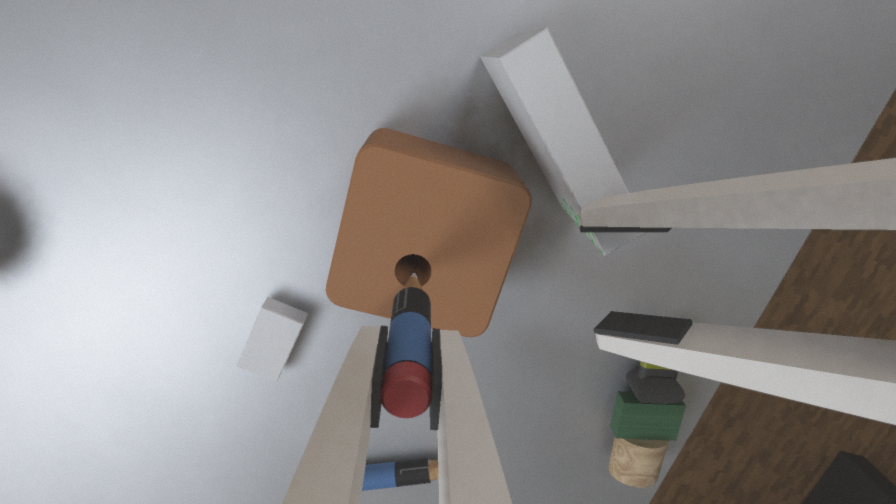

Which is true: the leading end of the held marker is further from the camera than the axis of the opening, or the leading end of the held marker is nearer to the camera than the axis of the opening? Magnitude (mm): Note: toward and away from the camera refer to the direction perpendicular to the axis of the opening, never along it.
0.7 mm nearer

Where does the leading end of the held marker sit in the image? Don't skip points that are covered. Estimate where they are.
[413, 274]

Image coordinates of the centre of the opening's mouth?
[413, 271]

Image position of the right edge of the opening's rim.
[431, 272]

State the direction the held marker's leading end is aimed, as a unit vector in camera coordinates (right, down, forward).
[-0.04, -0.35, 0.94]

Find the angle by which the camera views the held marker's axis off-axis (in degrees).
23

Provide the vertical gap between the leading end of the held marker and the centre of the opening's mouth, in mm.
5.0

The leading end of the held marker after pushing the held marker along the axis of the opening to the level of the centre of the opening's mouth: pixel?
[414, 270]

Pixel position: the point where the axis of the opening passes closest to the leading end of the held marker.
[412, 275]
